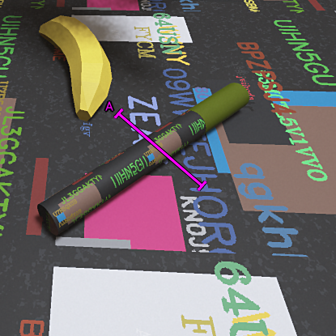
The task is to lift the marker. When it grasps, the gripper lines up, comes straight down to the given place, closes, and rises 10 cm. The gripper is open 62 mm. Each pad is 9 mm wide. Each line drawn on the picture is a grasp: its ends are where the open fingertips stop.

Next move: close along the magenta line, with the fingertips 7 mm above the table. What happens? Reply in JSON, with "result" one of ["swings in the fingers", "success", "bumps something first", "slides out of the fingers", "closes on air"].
{"result": "success"}
